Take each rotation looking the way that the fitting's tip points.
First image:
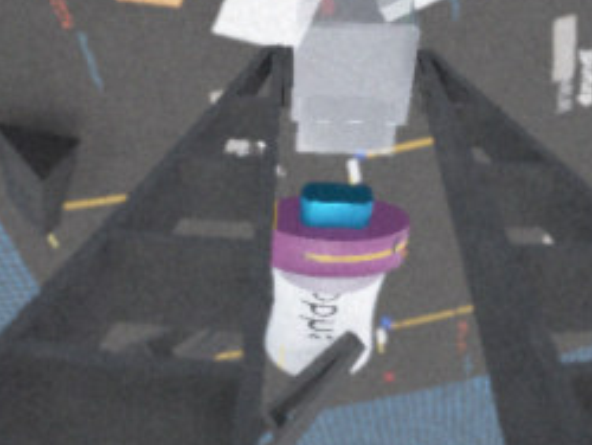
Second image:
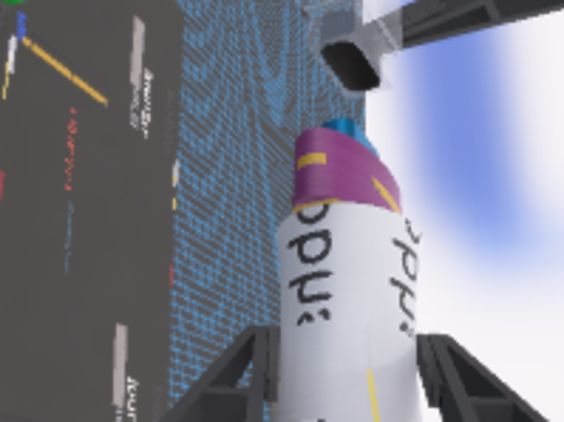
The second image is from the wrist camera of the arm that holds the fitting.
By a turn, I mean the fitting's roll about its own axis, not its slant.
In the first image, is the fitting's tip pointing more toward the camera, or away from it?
toward

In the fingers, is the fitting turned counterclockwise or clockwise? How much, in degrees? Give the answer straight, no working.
28° counterclockwise
